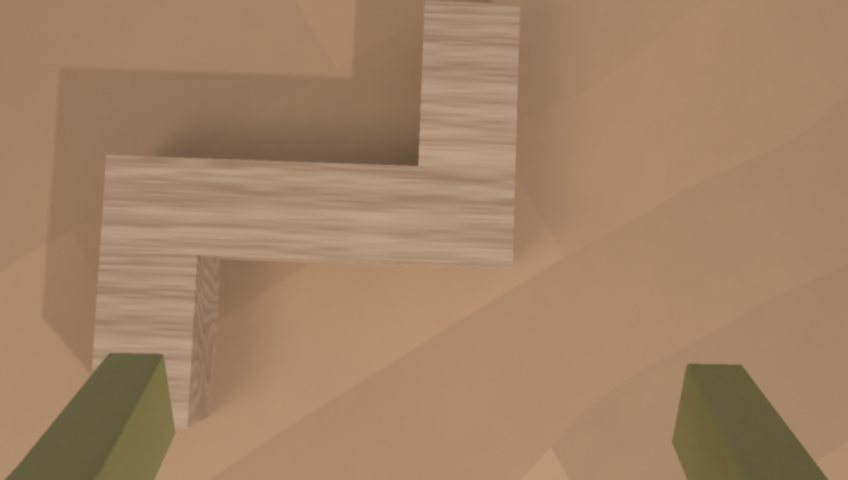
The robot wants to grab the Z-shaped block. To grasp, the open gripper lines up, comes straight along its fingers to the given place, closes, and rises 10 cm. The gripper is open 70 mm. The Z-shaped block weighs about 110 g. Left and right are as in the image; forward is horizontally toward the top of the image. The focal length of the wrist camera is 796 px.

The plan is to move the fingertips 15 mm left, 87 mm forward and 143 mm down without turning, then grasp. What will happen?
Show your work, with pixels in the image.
Open fingertips: [271, 71] and [487, 75]
Their height above the table: 13 mm
Way in: a finger hits the Z-shaped block at [491, 112].
Answer: A finger hits the Z-shaped block on the way in.

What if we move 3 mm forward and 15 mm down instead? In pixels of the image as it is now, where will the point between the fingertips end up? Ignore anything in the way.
[424, 370]

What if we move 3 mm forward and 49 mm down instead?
[424, 352]

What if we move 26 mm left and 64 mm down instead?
[306, 363]
